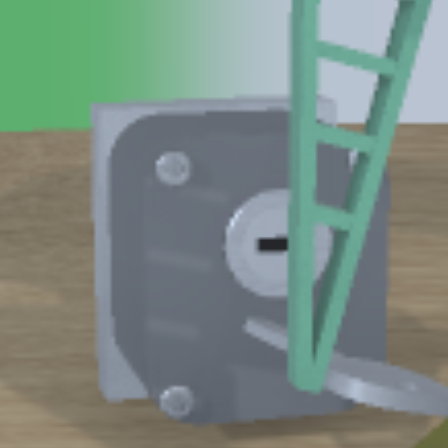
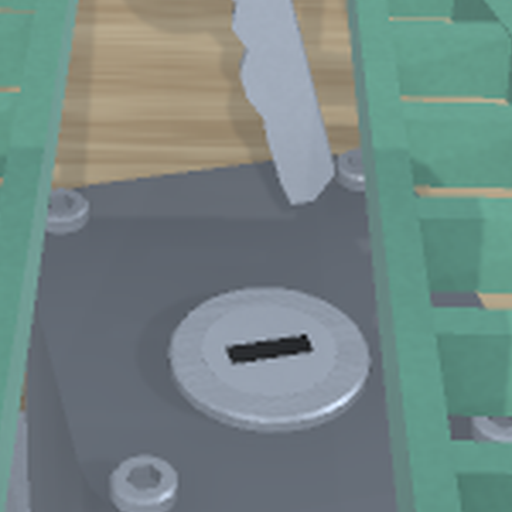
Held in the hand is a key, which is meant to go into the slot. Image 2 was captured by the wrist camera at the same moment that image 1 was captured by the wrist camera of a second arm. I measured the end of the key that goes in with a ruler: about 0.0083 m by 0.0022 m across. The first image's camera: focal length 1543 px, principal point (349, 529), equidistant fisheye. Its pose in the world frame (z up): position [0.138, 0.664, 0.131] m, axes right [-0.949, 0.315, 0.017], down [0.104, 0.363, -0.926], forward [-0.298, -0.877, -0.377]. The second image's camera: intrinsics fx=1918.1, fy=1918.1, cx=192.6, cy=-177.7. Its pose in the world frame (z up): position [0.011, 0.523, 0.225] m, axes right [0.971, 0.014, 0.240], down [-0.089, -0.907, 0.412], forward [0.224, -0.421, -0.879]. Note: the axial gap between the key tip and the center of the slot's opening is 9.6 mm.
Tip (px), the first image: (256, 323)
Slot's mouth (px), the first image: (279, 244)
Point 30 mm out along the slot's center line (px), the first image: (327, 278)
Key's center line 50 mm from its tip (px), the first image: (411, 398)
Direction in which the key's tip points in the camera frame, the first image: [-0.54, -0.34, 0.77]
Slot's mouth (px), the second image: (269, 349)
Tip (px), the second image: (302, 196)
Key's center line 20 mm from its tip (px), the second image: (263, 49)
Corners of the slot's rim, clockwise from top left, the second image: (224, 347), (306, 334), (314, 352), (231, 365)
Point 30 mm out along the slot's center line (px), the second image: (278, 110)
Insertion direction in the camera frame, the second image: [-0.01, 0.91, 0.42]
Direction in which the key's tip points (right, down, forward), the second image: [0.23, 0.86, 0.45]
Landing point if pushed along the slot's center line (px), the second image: (299, 266)
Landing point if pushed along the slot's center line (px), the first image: (243, 311)

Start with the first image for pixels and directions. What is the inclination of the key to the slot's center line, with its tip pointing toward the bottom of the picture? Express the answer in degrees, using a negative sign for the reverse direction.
-1

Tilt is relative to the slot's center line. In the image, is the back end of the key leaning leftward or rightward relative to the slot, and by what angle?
Rightward, 14°

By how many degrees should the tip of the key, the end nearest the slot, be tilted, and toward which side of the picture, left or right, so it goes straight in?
14° to the right

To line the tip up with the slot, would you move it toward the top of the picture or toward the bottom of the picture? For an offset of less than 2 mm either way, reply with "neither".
Up

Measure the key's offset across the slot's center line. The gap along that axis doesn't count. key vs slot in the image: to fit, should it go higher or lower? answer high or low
high

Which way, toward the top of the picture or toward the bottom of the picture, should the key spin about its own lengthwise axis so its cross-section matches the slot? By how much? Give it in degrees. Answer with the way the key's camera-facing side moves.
Down, 15 deg

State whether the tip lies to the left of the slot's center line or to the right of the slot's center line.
Left

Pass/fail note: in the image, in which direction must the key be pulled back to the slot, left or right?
Right

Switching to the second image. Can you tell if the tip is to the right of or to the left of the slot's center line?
Right

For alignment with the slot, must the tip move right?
No
